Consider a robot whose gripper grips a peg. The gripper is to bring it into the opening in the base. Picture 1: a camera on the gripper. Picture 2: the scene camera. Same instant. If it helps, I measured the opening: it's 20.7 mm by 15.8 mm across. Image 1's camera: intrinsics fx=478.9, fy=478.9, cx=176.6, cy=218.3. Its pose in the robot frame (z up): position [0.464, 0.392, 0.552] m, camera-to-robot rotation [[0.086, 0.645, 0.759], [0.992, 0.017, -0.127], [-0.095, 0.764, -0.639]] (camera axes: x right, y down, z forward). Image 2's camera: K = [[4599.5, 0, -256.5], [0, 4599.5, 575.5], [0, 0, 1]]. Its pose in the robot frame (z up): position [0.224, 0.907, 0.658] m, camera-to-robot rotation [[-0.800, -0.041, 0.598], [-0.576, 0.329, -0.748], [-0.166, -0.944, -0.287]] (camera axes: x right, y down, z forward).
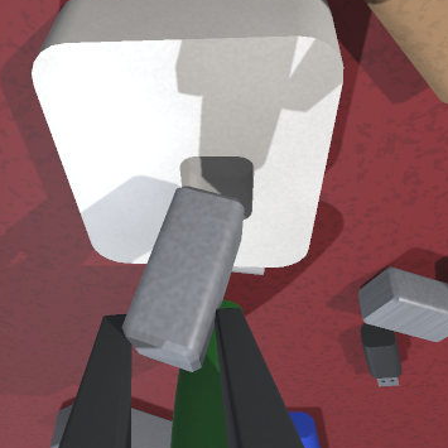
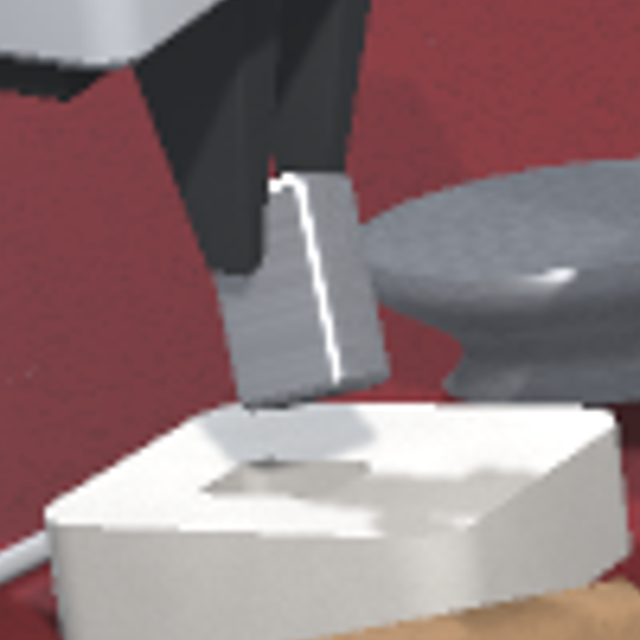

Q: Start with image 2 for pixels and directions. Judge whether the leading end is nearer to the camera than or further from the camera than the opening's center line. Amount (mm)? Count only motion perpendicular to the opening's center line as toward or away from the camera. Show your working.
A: Image 2: leading end at x=316, y=398, opening at x=286, y=478
Image 1: leading end at x=212, y=211, opening at x=217, y=190
Let g be the gap along the axis, d the offset away from image 2's camera, and s the offset to the right in image 2
s ≈ 5.5 mm
In image 2 it looks 10.2 mm out along the axis: 0.96 g + 0.28 d = 10.2
In image 1 it looks -0.8 mm across the axis (right is positive): -0.82 d - 0.57 s = -0.8
Solving: g = 11.5 mm, d = -2.8 mm
=> 2.8 mm nearer
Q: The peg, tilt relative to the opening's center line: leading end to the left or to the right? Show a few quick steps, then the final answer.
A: Leading end at x=316, y=398
20 mm back along its center line: x=287, y=254
If it were straight, that would be at x=297, y=256
The difference has a component of 8.8 px to the left
At about 7.45 px/mm, that's 8.8 / 7.45 = 1.2 mm
Its tail end leans asin(1.2 / 20) = 3° that way, so its leading end points to the right
=> Right
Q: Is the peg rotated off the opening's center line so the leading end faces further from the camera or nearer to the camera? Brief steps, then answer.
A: If it were straight, the peg would be seen about 74° from end-on
It's seen about 94° from end-on
Its tail end leans 94 - 74 = 20° further from the camera, so its leading end points nearer to the camera
=> Nearer
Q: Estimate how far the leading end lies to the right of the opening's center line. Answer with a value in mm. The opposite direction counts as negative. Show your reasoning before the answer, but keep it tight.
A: Leading end at x=316, y=398, opening at x=286, y=478
Gap along the axis ≈ 11.5 mm
Pushed straight in, it lands at x=327, y=478
Its miss has a component of 40.7 px to the right
Scale that way ≈ 7.36 px/mm
Offset = 40.7 / 7.36 = 5.5 mm
=> 5.5
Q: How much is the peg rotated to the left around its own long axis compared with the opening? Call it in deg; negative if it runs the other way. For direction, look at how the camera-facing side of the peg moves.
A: 3
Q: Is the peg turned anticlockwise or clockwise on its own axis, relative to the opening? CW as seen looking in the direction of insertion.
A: Clockwise
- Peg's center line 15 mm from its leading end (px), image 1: x=188, y=279
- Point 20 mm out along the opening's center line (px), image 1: x=213, y=264
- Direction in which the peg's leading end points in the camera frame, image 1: [0.33, -0.86, 0.39]
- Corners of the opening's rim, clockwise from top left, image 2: x=192, y=494, x=249, y=458, x=380, y=462, x=324, y=498
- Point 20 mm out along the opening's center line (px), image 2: x=266, y=338
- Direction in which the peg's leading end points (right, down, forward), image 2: [0.19, 0.98, -0.06]
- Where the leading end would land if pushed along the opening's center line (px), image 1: x=214, y=170
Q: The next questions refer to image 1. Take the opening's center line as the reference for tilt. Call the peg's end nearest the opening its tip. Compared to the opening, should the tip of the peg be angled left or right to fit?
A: Left.
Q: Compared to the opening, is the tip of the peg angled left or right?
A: Right.
